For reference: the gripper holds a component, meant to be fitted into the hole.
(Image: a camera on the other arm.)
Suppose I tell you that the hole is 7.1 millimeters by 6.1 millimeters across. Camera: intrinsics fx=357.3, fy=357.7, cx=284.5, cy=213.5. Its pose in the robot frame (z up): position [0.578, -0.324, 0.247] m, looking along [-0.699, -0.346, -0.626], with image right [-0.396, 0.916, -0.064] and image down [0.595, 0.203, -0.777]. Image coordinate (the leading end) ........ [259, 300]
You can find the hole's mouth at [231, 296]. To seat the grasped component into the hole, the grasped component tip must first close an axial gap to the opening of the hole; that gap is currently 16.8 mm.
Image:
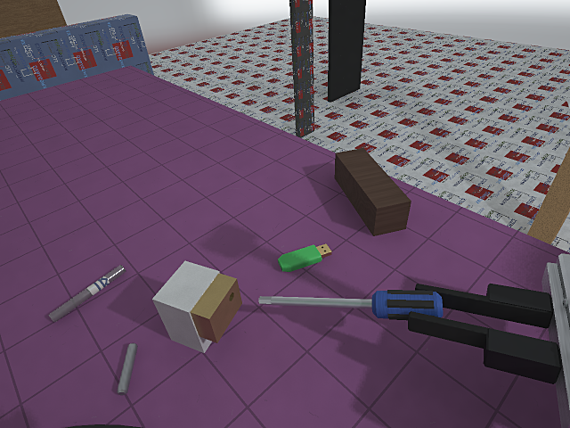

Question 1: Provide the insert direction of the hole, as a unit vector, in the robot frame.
[0.00, -1.00, 0.00]
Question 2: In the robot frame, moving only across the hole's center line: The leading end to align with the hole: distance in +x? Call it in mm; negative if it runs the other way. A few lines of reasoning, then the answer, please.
Move down in the image ≈ 3.8 mm, along [0.84, 0.00, -0.54]
Move away from the camera ≈ -12.9 mm, along [-0.54, 0.00, -0.84]
x: 3.8 × 0.84 + -12.9 × -0.54 = 10.2 mm
Final answer: 10.2
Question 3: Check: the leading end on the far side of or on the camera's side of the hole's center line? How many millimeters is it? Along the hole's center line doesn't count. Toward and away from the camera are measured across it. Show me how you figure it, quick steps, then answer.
Leading end at [259, 300], hole at [231, 296]
Gap along the axis ≈ 16.8 mm
Pushed straight in, it lands at [240, 294]
Its miss has a component of 7.2 px away from the camera
Scale that way ≈ 0.56 px/mm
Offset = 7.2 / 0.56 = 12.9 mm
Final answer: far side, 12.9 mm
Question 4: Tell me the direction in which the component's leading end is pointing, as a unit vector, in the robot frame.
[0.16, -0.97, -0.20]
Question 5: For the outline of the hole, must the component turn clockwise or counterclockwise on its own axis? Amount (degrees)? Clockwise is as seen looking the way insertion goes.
Hard to tell from this view: probably between 17 degrees clockwise and 37 degrees counterclockwise. A closer look or another angle would help.
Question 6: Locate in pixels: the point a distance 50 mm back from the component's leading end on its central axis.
[325, 302]
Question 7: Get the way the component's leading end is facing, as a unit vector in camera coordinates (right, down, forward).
[-0.94, 0.05, 0.34]
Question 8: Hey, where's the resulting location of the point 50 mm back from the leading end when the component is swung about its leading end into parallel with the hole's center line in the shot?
[324, 321]
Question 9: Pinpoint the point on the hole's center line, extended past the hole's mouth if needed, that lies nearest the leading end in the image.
[252, 303]
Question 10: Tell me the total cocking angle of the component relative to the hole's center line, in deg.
15 degrees
